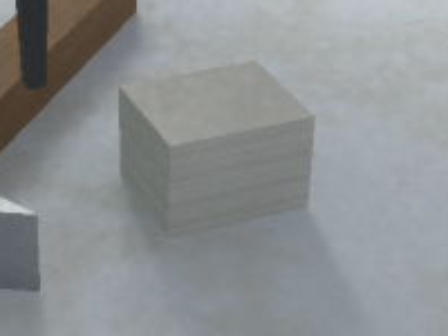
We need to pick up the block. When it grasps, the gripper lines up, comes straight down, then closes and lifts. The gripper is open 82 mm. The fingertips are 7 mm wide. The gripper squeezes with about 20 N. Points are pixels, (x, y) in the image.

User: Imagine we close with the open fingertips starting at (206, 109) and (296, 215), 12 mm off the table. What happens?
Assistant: It's held firmly, and lifts cleanly.
